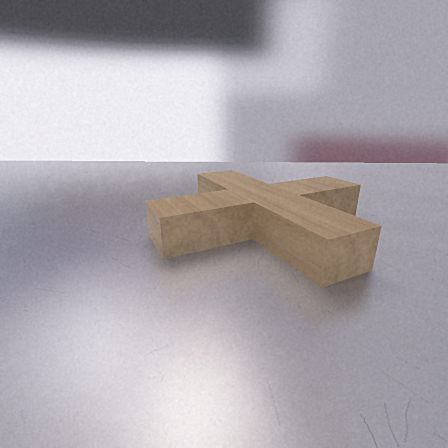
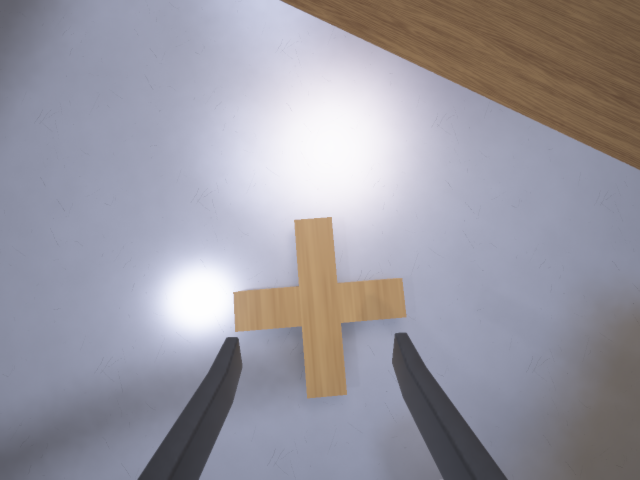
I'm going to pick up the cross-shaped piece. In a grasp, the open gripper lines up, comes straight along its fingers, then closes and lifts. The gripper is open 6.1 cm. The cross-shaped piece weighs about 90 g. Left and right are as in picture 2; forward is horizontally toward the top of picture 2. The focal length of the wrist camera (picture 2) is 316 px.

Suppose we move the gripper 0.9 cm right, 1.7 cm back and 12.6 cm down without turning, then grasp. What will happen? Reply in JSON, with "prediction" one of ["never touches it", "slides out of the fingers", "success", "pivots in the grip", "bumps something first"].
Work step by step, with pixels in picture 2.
Open fingertips: (289, 336) and (366, 334)
Their height above the table: 1.1 cm
Way in: clear.
The fingers overlap it by 1.7 cm from their tips.
Width at the pads: 3.1 cm
Once gripped, the pads press on it about 5° from head-on.
Weight: about 90 g
Center of mass: (319, 303)
The pads can hold that.
Answer: {"prediction": "success"}

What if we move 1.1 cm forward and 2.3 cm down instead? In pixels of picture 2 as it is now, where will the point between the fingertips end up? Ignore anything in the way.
(317, 315)

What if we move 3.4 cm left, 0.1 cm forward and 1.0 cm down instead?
(237, 343)

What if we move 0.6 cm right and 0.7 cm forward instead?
(331, 333)

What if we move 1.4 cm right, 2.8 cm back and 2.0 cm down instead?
(348, 404)
